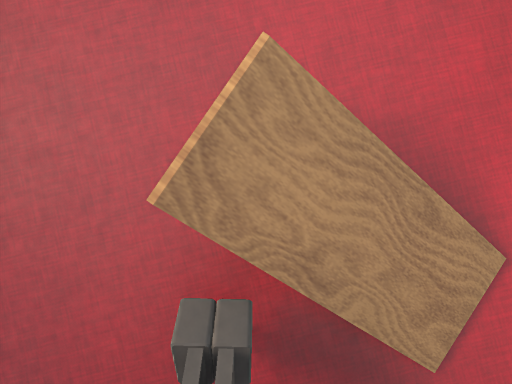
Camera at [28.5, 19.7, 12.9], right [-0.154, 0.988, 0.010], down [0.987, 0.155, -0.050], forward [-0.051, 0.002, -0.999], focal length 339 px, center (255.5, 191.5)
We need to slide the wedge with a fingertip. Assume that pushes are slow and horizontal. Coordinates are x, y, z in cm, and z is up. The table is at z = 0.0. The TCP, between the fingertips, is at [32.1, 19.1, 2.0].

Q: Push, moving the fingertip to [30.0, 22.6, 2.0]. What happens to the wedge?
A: It slides, and turns counterclockwise by about 25° (seen from above).

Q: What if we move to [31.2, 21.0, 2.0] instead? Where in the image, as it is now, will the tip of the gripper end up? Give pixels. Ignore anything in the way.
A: [279, 302]

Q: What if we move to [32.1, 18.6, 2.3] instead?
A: [199, 319]
